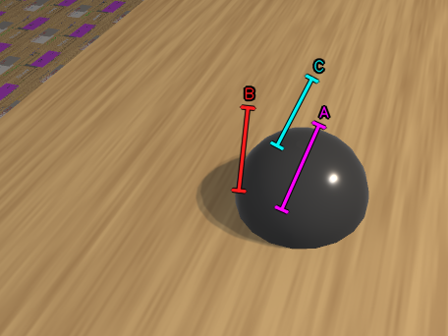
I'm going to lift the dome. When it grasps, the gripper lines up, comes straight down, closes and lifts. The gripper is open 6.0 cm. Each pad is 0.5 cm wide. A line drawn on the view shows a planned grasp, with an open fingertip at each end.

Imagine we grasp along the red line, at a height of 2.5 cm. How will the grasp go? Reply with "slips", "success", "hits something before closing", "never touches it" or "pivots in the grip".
never touches it
